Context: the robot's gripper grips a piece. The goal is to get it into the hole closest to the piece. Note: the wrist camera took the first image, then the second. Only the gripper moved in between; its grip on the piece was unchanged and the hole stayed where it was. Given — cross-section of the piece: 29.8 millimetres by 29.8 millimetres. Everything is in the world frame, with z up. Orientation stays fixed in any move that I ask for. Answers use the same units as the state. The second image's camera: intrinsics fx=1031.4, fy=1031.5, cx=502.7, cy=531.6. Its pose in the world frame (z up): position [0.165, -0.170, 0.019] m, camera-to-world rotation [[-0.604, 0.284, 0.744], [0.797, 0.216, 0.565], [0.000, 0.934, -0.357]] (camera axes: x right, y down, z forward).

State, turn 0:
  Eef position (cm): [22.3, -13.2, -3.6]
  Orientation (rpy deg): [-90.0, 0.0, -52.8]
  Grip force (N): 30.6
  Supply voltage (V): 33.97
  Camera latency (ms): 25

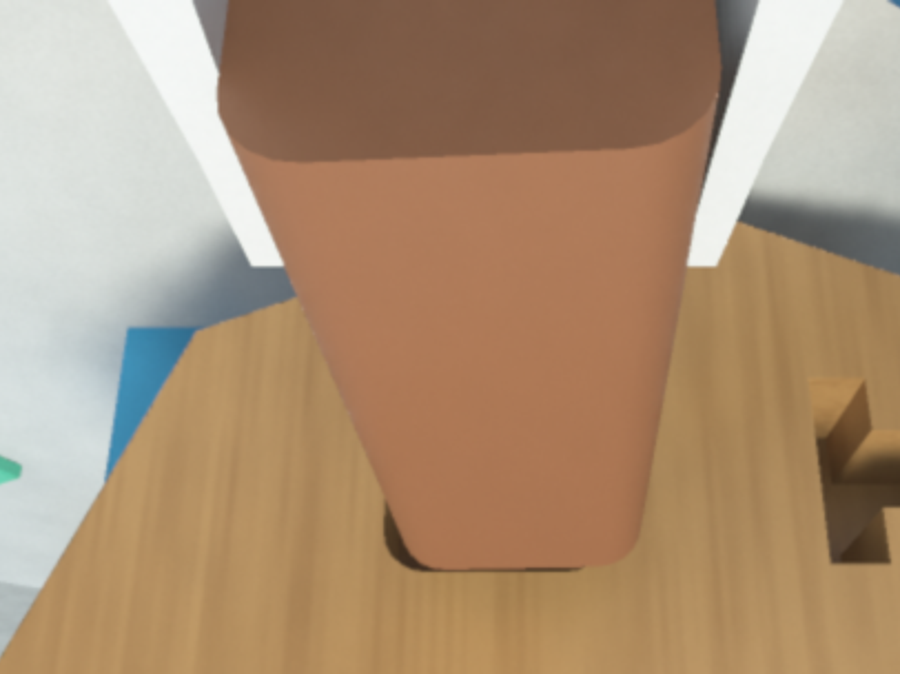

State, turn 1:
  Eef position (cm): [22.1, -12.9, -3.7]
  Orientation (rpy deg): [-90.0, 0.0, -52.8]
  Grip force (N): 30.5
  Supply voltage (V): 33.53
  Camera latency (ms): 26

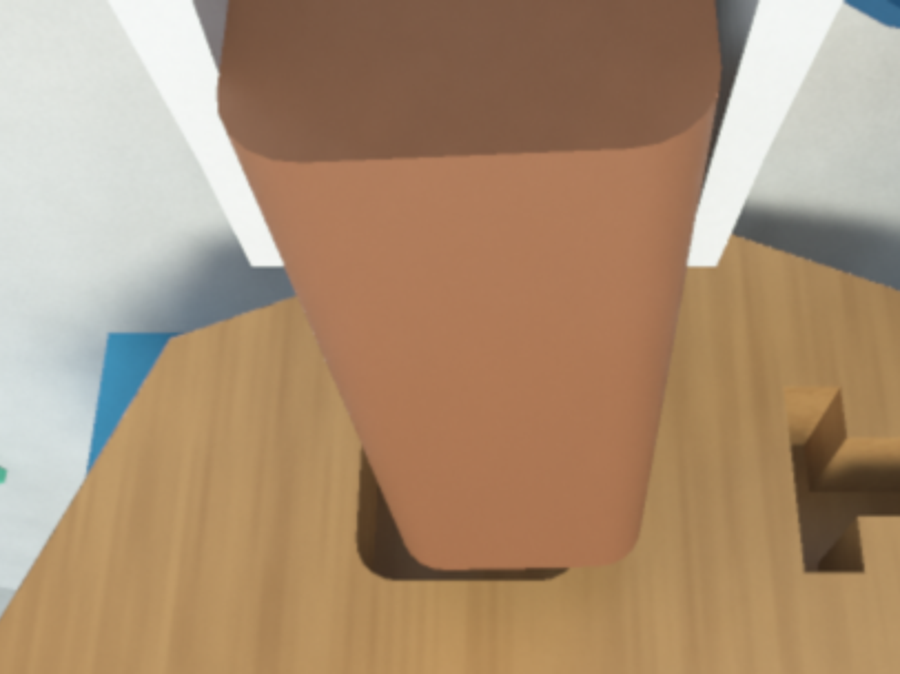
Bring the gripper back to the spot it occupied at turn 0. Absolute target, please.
[22.3, -13.2, -3.6]
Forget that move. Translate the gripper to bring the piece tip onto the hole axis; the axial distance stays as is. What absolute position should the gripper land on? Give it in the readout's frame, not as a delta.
[22.5, -13.4, -3.9]
